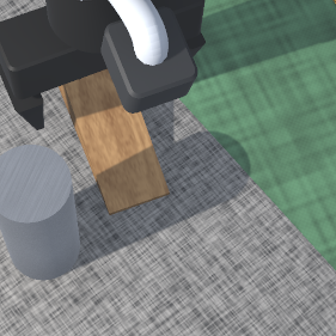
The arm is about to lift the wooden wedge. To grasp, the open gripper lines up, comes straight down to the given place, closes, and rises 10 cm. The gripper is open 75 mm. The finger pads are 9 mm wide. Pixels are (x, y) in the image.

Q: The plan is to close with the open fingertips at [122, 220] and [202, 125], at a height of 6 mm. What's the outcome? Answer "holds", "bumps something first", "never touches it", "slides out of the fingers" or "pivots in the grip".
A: slides out of the fingers
